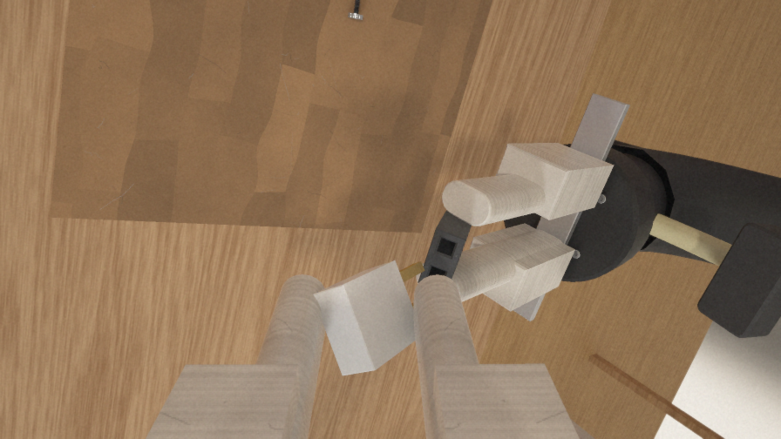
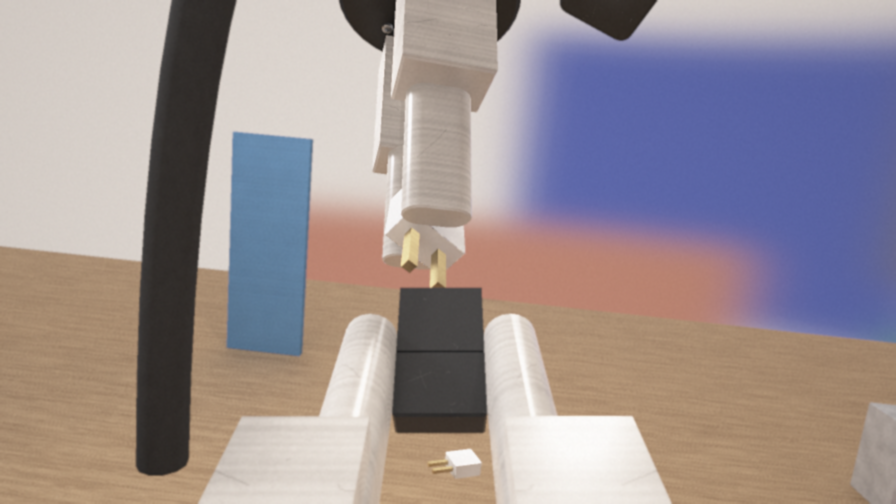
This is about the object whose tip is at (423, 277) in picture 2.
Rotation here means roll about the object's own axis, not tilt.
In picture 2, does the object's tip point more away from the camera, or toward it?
toward
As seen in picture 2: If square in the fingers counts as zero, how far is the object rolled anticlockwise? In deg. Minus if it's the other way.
-26
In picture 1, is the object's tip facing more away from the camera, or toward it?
away
